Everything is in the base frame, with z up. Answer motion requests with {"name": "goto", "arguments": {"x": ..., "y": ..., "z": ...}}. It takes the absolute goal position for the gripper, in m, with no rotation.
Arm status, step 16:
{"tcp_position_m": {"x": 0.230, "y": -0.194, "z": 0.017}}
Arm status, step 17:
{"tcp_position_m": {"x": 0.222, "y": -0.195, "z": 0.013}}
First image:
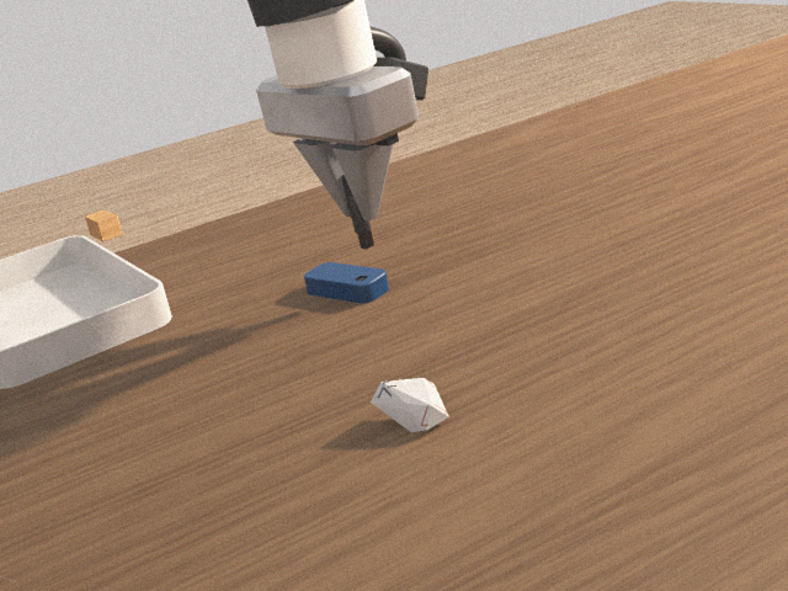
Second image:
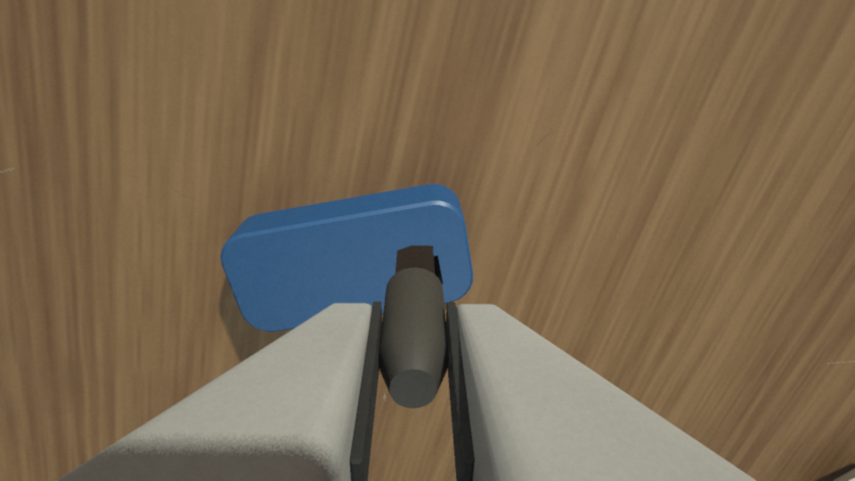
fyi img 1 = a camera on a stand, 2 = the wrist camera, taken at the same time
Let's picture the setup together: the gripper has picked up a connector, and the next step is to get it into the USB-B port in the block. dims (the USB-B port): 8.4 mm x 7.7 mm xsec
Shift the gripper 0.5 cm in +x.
{"name": "goto", "arguments": {"x": 0.227, "y": -0.195, "z": 0.013}}

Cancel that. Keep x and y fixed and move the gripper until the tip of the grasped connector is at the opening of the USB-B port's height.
{"name": "goto", "arguments": {"x": 0.222, "y": -0.195, "z": -0.005}}

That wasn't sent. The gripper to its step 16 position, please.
{"name": "goto", "arguments": {"x": 0.230, "y": -0.194, "z": 0.017}}
